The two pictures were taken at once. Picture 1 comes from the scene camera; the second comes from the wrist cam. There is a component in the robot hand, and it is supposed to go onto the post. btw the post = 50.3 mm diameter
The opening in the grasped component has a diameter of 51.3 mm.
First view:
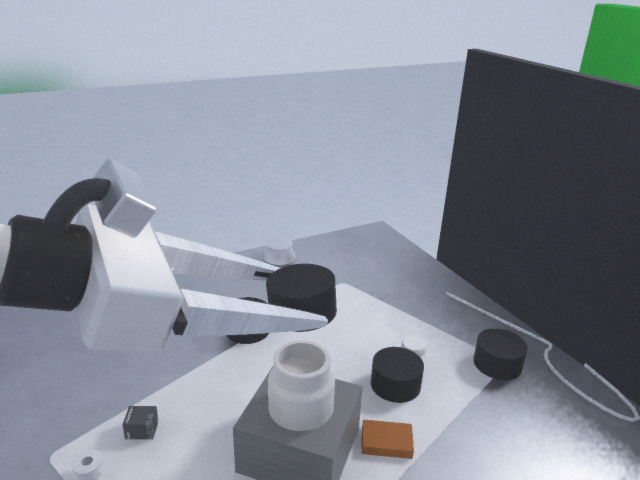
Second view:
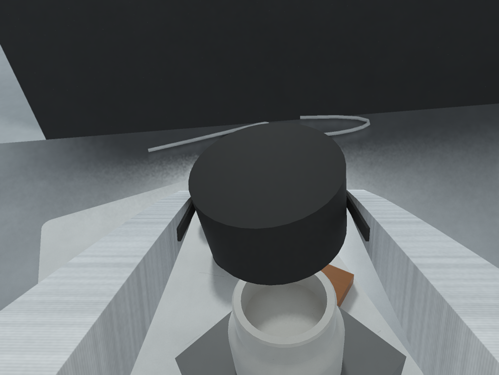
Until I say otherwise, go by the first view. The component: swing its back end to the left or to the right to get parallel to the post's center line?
right

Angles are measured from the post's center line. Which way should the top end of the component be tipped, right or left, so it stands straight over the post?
It should be tipped right.

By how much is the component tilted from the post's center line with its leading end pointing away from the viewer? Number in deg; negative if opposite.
-2

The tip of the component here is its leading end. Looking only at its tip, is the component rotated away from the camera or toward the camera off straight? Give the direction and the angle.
Toward the camera, 2°
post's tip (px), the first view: (302, 357)
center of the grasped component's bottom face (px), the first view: (303, 312)
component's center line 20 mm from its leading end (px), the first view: (301, 291)
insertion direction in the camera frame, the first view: [-0.03, 0.88, 0.47]
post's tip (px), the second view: (283, 297)
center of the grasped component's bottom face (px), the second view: (276, 226)
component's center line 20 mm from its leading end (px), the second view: (269, 191)
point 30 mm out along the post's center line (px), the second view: (280, 255)
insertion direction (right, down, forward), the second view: [0.09, 0.77, 0.63]
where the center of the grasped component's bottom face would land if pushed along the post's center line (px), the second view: (281, 296)
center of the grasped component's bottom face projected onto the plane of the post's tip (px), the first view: (302, 356)
